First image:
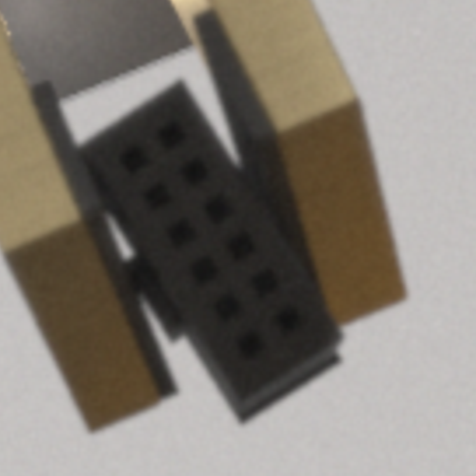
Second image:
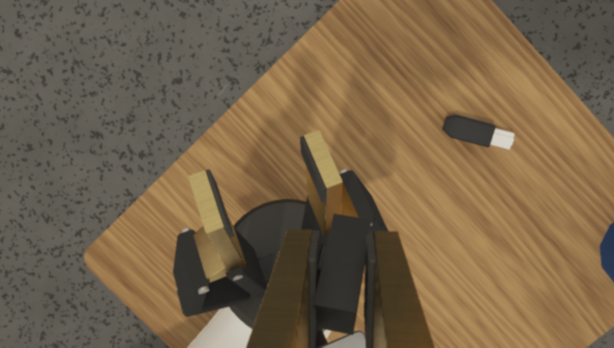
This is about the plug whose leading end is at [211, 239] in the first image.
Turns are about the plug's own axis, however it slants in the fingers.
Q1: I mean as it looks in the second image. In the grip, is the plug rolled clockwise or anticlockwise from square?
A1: clockwise

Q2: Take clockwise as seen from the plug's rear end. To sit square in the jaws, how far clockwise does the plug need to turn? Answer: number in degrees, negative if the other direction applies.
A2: -9

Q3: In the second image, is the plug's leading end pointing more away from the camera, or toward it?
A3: away
